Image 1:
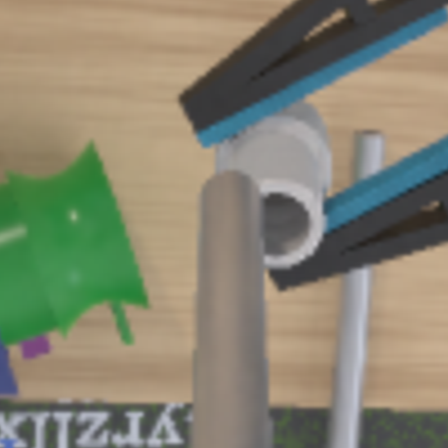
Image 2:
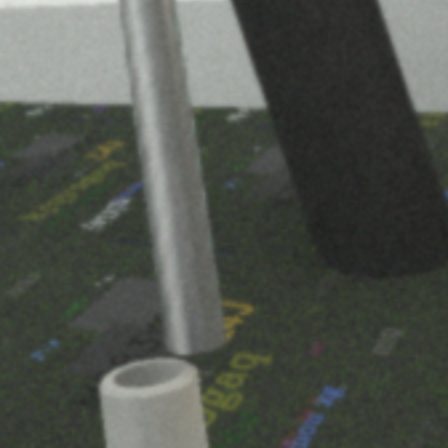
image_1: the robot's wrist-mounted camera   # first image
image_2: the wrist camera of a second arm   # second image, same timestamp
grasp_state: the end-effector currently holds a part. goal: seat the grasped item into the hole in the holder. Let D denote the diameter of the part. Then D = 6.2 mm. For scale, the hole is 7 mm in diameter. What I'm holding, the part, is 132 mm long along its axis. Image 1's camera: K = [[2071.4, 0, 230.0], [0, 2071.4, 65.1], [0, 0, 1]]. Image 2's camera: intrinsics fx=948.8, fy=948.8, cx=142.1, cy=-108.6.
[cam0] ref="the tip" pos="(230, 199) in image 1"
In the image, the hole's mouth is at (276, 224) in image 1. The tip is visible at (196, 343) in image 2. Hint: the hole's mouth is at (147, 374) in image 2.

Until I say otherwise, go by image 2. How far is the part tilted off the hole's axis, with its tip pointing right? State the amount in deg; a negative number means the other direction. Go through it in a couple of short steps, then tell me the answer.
Tip at (196, 343)
30 mm back along its center line: (153, 48)
If it were straight, that would be at (153, 48)
The difference has a component of 0.0 px left
At about 9.33 px/mm, that's 0.0 / 9.33 = 0.0 mm
Its back end leans asin(0.0 / 30) = 0° that way
So: 0
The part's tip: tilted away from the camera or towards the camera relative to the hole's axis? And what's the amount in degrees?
0°
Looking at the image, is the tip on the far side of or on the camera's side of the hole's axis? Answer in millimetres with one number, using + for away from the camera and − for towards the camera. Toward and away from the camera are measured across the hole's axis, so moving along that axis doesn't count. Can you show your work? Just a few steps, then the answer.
Image 2: tip at (196, 343), hole at (147, 374)
Image 1: tip at (230, 199), hole at (276, 224)
Let g be the gap along the axis, d the offset away from image 2's camera, and s the offset to the right in image 2
s ≈ 5.2 mm
In image 2 it looks 2.0 mm out along the axis: 0.96 g + 0.3 d - 0.01 s = 2.0
In image 1 it looks -4.5 mm across the axis (right is positive): -0.89 d - 0.45 s = -4.5
Solving: g = 1.4 mm, d = 2.4 mm
So: 2.4
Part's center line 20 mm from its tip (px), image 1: (230, 282)
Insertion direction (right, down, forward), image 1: [0.00, -0.32, 0.95]
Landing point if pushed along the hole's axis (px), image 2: (198, 358)
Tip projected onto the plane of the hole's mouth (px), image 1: (230, 193)
